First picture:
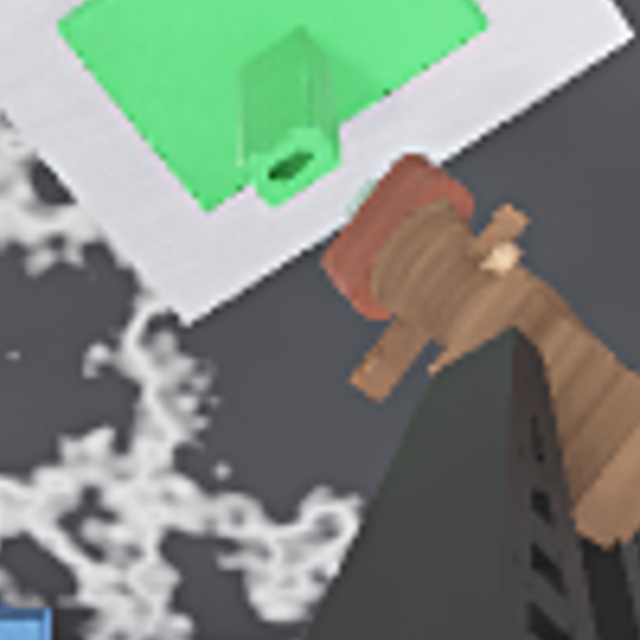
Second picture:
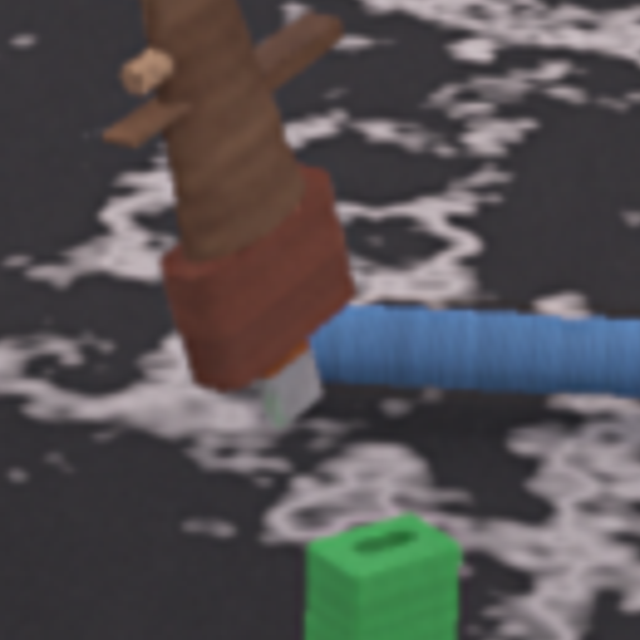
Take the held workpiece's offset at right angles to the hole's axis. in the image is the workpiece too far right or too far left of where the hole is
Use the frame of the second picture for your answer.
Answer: too far left
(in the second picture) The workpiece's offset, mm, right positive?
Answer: -7 mm
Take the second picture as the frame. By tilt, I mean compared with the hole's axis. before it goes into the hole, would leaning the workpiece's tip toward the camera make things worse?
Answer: no
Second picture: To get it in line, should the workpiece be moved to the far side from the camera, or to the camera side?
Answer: To the far side from the camera, 2 mm.
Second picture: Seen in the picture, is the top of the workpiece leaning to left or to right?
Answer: left
